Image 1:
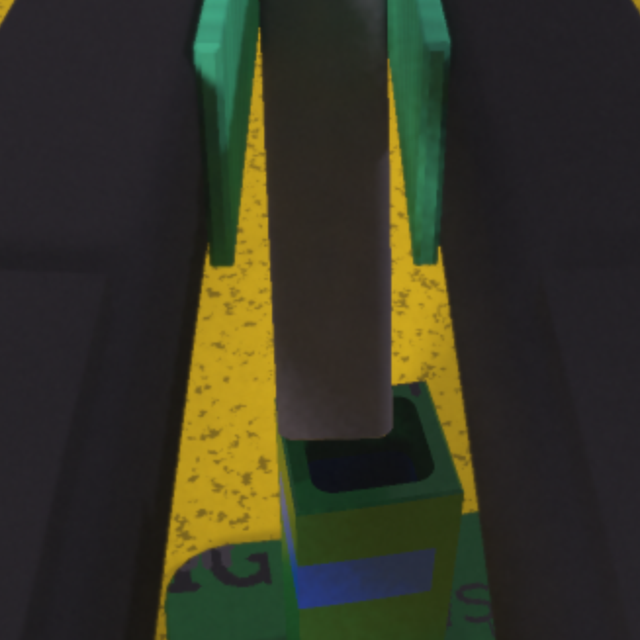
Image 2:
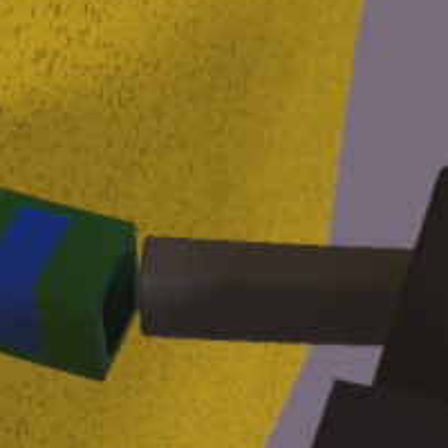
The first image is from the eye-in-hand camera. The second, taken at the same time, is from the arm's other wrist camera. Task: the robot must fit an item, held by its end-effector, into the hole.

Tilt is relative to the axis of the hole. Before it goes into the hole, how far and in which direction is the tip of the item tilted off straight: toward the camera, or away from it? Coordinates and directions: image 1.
16° toward the camera
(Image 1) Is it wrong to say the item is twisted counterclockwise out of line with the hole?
Yes
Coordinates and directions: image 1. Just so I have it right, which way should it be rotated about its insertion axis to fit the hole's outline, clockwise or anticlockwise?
Anticlockwise
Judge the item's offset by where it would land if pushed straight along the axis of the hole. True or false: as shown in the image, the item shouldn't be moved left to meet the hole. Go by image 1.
True
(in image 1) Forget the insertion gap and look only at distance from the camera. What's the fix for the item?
Move it toward the camera.
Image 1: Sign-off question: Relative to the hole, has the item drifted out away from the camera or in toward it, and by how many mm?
Out away from the camera, 1.4 mm
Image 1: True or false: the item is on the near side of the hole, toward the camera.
False
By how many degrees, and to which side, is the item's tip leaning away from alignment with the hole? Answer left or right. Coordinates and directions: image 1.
2 degrees, right
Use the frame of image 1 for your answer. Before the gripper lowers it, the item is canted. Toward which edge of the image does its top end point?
Left
